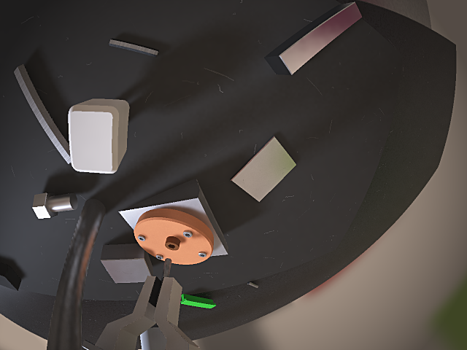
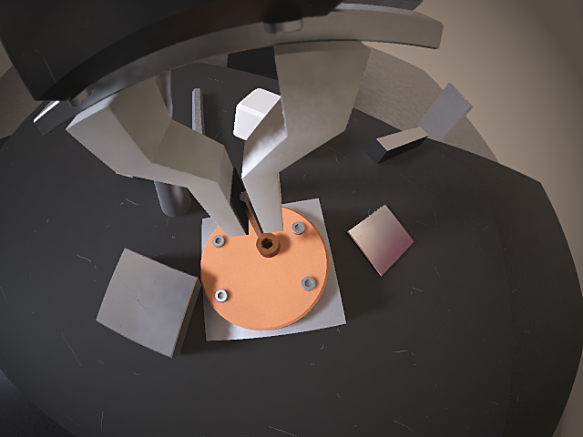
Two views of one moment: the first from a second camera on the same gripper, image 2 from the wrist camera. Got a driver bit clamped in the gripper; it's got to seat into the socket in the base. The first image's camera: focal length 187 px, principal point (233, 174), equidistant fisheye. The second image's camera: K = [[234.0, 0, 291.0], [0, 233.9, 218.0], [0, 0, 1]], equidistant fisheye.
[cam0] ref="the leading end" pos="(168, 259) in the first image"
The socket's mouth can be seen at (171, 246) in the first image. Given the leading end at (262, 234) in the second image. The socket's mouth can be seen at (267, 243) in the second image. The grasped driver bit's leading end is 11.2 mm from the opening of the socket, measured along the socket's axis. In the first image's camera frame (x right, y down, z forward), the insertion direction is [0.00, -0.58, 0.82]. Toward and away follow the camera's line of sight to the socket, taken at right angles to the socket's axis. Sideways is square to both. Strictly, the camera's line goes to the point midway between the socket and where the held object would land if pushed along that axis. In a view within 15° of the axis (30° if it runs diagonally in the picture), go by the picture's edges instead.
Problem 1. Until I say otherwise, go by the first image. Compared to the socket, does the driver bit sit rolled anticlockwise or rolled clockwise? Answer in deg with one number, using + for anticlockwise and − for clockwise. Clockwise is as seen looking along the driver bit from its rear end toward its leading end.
-4
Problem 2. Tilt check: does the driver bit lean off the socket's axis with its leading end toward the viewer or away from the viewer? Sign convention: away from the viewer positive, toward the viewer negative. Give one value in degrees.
-1
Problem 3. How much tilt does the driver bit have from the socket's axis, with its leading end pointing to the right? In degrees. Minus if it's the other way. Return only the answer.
-2
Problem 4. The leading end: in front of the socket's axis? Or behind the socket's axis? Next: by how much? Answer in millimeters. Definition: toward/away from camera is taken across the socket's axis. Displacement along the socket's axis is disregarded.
0 mm
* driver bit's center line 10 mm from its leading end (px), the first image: (166, 271)
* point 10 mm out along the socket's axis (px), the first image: (169, 257)
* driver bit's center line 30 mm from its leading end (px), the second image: (247, 199)
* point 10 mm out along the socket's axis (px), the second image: (263, 235)
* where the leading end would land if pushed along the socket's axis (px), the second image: (267, 243)
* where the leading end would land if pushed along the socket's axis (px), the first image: (171, 246)
